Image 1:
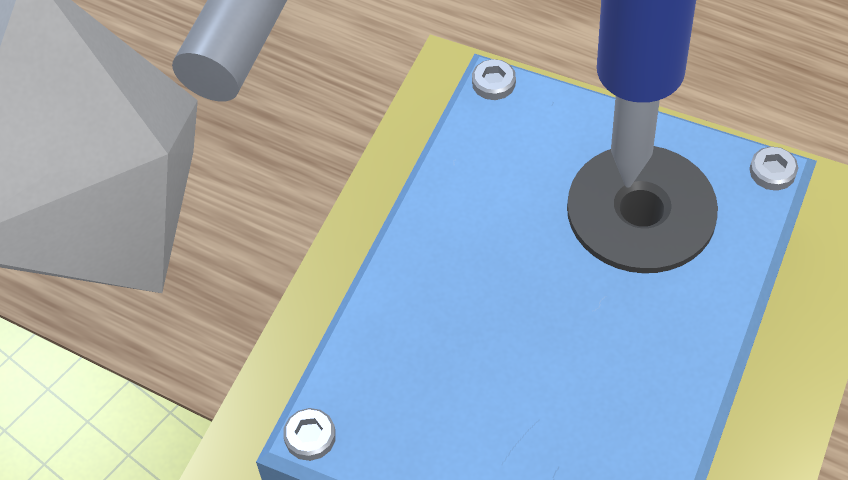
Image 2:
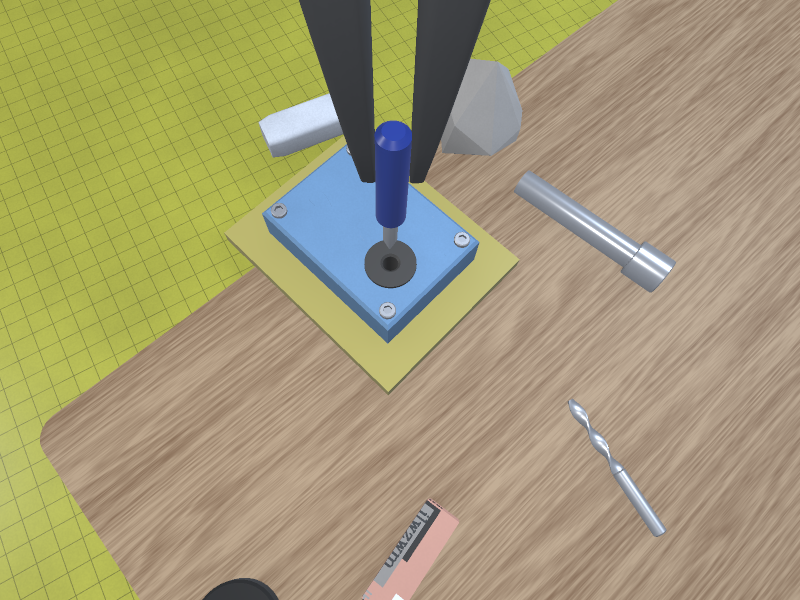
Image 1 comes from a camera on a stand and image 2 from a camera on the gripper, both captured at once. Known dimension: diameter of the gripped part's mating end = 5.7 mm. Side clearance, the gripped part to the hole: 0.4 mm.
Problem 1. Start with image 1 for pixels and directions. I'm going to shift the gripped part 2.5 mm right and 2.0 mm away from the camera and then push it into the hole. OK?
Yes. It's already straight, so go ahead.
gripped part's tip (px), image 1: [627, 185]
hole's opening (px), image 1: [642, 204]
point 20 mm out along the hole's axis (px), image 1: [657, 120]
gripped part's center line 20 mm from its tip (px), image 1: [637, 95]
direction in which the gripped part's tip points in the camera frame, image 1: [0.05, 0.55, 0.83]
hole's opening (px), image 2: [390, 262]
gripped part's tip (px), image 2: [389, 248]
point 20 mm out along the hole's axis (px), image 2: [390, 240]
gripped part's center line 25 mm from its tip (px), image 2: [390, 215]
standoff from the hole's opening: 7.1 mm
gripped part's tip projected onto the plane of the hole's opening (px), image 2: [389, 255]
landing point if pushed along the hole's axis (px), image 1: [623, 213]
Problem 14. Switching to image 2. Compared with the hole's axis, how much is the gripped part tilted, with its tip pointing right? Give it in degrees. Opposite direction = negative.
-1
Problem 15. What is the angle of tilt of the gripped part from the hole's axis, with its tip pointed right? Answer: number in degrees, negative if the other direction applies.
-1
